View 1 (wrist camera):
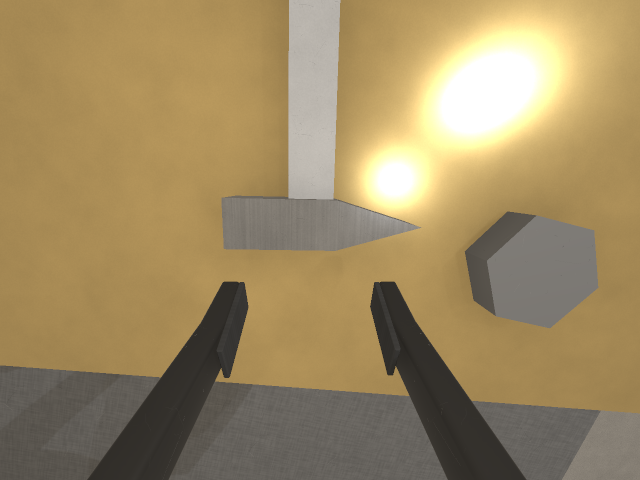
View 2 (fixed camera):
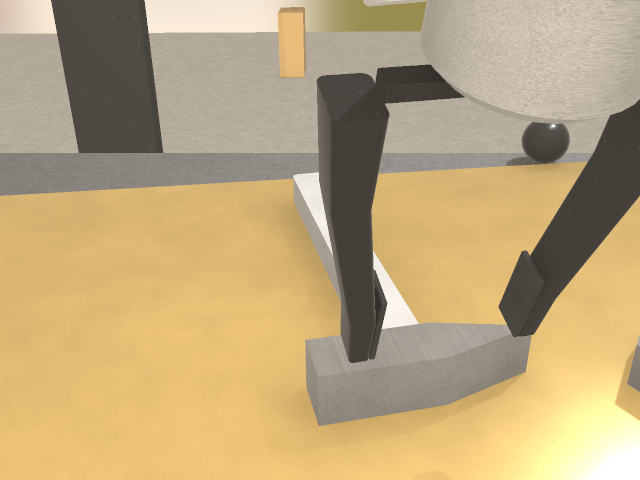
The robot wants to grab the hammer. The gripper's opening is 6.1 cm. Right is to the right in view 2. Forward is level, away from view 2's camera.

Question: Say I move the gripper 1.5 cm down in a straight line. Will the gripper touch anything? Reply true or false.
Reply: false
